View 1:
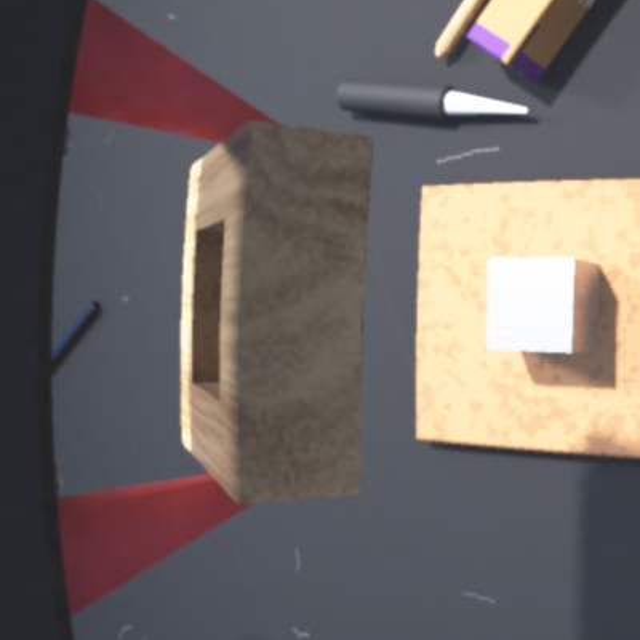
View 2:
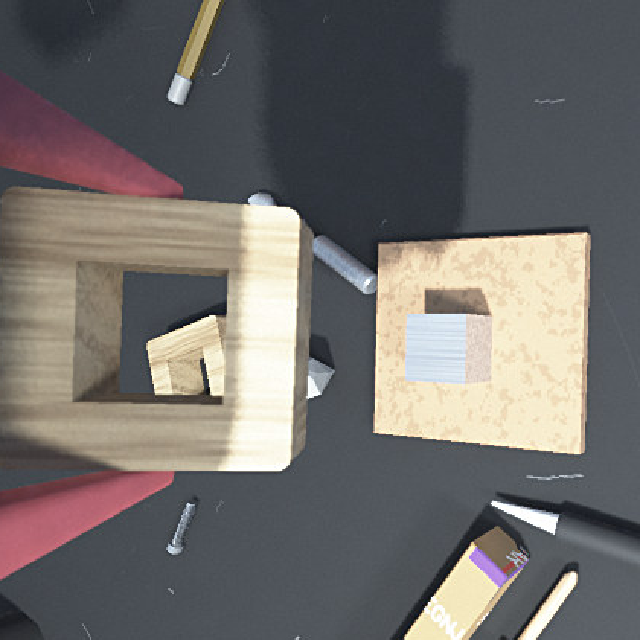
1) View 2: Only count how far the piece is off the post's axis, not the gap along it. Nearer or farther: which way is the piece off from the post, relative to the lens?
Farther
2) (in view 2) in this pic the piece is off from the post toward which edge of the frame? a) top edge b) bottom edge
a
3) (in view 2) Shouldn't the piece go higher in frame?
No
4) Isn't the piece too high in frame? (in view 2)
Yes
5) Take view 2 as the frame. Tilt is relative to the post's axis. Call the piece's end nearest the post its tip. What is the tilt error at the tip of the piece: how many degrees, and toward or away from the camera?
34° away from the camera
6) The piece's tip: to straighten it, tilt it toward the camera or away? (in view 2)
Toward, by 34°.
